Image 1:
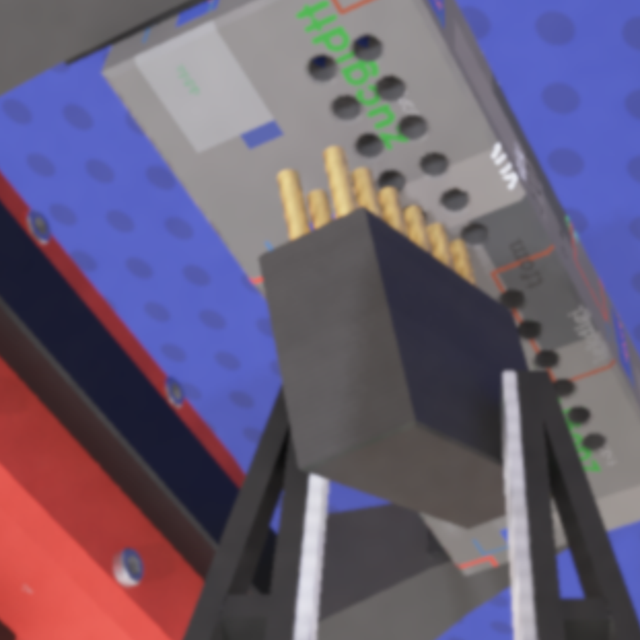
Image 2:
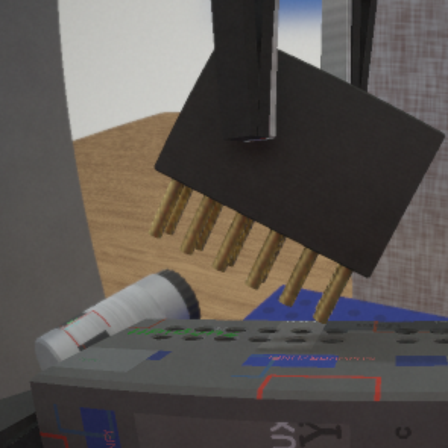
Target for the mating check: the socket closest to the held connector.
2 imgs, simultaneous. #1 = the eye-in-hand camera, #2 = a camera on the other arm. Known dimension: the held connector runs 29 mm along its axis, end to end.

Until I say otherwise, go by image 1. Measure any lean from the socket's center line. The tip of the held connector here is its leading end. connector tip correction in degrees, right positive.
14.2

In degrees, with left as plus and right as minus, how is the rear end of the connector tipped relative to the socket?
-14.2°

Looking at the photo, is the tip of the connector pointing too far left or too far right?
It's pointing too far left.

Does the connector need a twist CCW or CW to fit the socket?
It needs a 5.0° twist CW.

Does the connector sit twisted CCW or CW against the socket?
It sits twisted 5.0° CCW.

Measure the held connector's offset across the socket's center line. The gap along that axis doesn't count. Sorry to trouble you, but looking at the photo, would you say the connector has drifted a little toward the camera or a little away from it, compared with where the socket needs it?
away

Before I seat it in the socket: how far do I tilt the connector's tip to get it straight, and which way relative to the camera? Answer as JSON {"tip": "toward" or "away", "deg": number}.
{"tip": "away", "deg": 24.3}

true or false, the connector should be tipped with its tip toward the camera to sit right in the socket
false

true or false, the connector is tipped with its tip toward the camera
true

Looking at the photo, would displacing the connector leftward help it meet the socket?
No

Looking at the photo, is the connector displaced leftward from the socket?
Yes

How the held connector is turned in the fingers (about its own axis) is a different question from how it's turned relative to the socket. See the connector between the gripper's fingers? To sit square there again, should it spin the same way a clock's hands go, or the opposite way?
It should spin the same way as a clock's hands, by 28.8°.

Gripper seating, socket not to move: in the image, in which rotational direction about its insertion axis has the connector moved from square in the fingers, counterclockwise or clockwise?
Counterclockwise

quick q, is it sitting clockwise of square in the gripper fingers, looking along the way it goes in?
no
